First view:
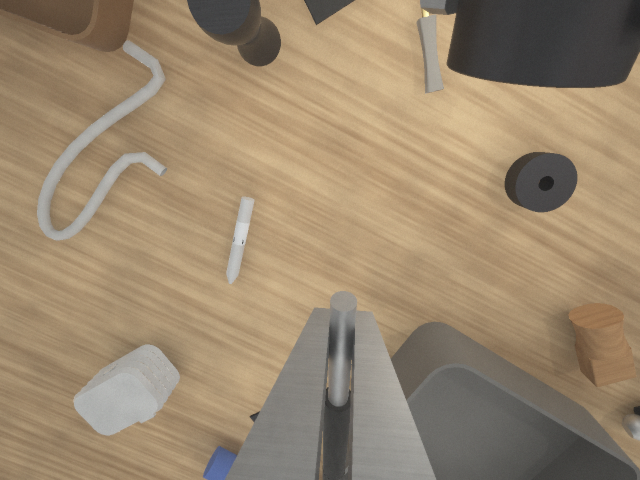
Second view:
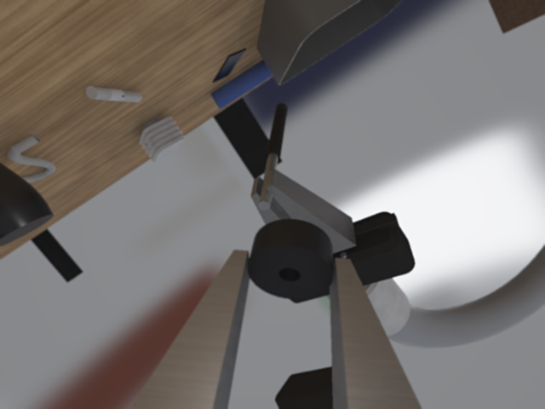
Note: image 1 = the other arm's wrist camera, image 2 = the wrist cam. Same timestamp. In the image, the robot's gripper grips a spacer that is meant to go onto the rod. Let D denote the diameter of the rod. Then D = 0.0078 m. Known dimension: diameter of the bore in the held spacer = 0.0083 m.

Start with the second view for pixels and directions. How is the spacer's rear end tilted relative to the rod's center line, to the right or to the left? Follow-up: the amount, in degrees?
2° left

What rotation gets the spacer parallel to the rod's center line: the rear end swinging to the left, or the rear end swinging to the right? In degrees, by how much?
2° right

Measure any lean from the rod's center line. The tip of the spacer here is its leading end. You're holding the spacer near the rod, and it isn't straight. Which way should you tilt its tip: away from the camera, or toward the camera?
toward

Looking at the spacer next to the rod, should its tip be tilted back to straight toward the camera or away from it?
Its tip should be tilted back toward the camera.

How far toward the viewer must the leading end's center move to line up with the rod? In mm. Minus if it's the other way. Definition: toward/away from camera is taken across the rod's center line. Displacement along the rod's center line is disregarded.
-34.3

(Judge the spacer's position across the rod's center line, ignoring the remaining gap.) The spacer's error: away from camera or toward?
Toward the camera.
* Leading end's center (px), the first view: (528, 69)
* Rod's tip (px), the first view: (343, 301)
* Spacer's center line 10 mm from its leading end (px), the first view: (547, 12)
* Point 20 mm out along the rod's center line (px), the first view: (346, 247)
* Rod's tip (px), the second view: (264, 206)
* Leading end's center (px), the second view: (292, 247)
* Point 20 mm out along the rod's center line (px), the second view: (260, 229)
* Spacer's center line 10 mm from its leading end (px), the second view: (290, 266)
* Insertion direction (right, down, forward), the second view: [0.10, -0.68, 0.73]
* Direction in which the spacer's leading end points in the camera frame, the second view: [0.13, -0.64, 0.76]
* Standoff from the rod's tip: 58.5 mm
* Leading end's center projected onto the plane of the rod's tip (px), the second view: (298, 165)
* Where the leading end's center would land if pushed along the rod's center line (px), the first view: (458, 273)
